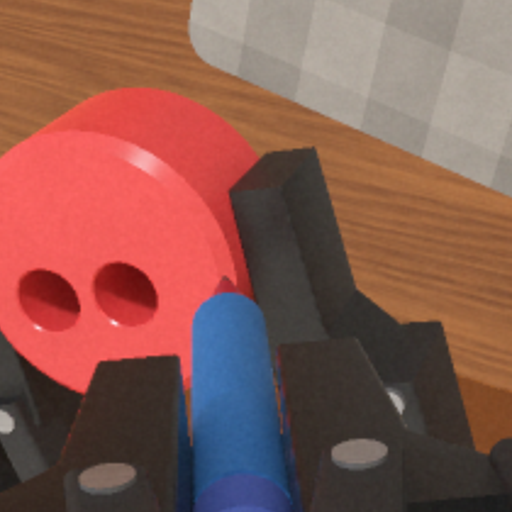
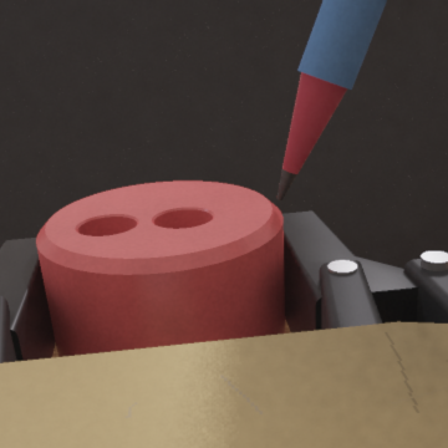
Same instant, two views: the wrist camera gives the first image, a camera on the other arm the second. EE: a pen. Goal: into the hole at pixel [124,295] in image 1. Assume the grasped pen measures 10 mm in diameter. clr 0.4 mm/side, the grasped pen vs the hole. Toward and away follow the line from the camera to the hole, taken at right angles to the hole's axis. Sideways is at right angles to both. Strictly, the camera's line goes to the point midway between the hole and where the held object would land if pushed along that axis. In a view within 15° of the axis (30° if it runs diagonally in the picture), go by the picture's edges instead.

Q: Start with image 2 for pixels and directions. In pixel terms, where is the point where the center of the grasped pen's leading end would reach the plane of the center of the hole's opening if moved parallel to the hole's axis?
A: [279, 204]
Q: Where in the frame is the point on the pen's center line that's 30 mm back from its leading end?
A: [341, 36]
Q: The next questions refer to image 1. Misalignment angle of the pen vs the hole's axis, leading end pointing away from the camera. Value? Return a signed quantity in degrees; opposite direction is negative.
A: 20
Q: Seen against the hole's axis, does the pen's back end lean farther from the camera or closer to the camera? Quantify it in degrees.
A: Closer, 20°
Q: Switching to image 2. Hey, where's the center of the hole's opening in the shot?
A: [183, 217]
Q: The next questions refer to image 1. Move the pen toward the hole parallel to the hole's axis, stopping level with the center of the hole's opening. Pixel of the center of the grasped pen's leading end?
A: [227, 276]
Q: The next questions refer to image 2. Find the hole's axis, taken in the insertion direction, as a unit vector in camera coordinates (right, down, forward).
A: [0.07, 0.89, 0.44]
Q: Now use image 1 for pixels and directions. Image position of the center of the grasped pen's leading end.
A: [225, 278]
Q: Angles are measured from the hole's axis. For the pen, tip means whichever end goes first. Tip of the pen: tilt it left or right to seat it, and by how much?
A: Right by 11°
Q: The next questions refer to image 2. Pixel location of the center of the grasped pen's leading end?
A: [279, 199]
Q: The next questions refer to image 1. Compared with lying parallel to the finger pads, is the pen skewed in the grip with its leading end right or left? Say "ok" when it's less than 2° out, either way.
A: ok
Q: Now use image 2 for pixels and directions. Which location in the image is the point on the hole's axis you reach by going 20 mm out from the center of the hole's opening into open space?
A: [172, 106]
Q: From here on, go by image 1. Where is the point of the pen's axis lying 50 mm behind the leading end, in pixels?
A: [234, 406]
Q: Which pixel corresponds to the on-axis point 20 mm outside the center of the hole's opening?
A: [67, 352]
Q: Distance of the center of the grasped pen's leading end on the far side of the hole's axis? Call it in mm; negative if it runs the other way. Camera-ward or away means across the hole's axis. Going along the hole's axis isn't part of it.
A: -15.8
